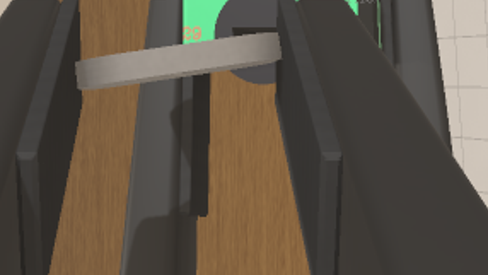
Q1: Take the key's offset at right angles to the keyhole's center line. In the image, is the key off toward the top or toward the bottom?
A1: Bottom
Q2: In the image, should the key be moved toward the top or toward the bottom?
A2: Top
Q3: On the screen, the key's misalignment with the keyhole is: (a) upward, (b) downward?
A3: (b) downward
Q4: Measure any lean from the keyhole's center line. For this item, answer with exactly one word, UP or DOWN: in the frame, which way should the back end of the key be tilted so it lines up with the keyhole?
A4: DOWN
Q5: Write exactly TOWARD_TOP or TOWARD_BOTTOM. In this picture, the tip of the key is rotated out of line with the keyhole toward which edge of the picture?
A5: TOWARD_BOTTOM
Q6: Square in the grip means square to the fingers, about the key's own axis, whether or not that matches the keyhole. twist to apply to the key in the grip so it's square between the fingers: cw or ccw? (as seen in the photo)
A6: cw
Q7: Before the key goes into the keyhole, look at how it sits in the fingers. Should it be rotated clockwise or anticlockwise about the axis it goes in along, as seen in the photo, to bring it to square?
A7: It should be rotated clockwise.
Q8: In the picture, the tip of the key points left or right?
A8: left
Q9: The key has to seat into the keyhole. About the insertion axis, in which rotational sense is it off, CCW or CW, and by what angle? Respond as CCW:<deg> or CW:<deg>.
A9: CCW:8.3
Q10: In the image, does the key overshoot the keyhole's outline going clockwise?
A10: No.
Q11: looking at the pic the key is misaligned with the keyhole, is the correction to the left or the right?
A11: to the right
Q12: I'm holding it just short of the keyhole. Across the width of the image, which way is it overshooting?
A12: To the left.
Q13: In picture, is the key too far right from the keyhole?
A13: No
